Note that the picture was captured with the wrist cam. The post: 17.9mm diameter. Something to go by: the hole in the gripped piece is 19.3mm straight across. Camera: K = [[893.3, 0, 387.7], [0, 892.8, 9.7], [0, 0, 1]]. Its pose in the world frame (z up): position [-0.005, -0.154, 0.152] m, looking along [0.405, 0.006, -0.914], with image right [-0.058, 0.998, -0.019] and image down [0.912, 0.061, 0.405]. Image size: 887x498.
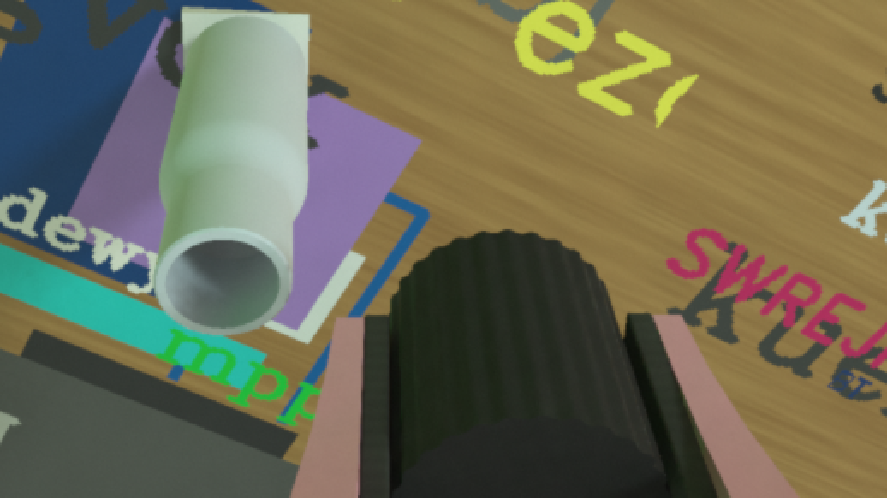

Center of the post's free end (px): (223, 284)
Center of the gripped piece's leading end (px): (499, 318)
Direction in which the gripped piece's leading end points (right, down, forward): [0.00, -0.42, 0.91]
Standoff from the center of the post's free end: 22.0 mm
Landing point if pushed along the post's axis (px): (463, 193)
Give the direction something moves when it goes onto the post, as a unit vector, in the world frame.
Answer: [0.00, -0.11, -0.99]
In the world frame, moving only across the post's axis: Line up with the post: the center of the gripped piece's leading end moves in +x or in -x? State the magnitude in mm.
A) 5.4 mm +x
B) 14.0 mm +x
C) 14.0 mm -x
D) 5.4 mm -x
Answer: B
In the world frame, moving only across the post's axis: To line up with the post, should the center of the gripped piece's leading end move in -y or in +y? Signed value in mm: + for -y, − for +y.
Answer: 30.2
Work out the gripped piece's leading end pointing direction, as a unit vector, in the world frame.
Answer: [-0.01, -0.02, -1.00]
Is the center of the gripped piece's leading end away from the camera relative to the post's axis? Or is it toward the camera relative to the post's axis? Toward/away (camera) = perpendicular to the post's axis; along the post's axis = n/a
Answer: Toward
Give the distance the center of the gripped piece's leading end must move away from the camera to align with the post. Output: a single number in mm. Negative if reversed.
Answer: 11.0
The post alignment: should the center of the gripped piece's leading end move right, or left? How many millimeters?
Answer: Left, 31.5 mm
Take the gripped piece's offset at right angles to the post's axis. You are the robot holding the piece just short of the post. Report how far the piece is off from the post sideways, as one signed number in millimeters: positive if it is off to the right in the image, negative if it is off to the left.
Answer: +31.5 mm
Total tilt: 5°
